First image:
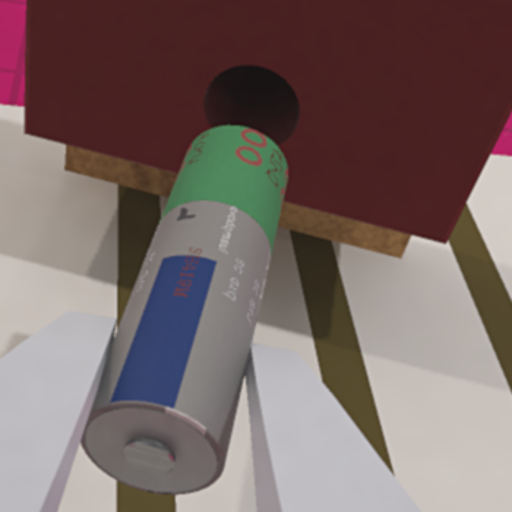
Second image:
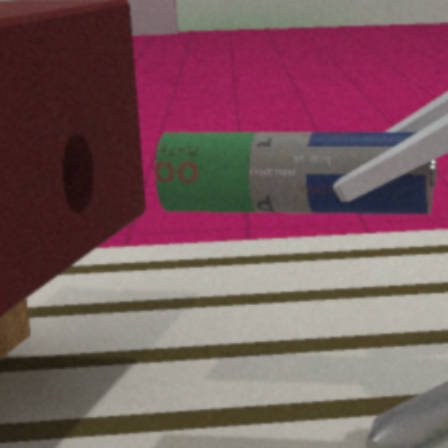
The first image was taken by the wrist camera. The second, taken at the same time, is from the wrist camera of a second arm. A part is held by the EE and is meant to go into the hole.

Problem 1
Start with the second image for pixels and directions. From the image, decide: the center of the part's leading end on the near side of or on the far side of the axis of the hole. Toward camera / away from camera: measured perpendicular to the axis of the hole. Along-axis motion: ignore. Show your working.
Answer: The second image: leading end at (166, 172), hole at (78, 173)
The first image: leading end at (236, 169), hole at (251, 109)
Let g be the gap along the axis, d the offset away from the second image's camera, and s the offset downward in the second image
s ≈ -0.6 mm
In the second image it looks 22.6 mm out along the axis: 0.93 g + 0.37 d = 22.6
In the first image it looks 0.7 mm across the axis (right is positive): 0.99 d - 0.14 s = 0.7
Solving: g = 24.1 mm, d = 0.6 mm
So: far side
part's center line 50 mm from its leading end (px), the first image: (181, 349)
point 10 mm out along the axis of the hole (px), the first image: (243, 133)
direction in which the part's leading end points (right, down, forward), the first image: [0.19, -0.66, 0.73]
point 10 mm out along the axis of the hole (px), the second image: (114, 174)
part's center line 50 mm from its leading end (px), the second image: (353, 173)
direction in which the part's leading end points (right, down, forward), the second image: [-0.99, -0.02, 0.15]
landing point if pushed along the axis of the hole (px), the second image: (79, 171)
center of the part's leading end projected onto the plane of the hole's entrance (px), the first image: (254, 108)
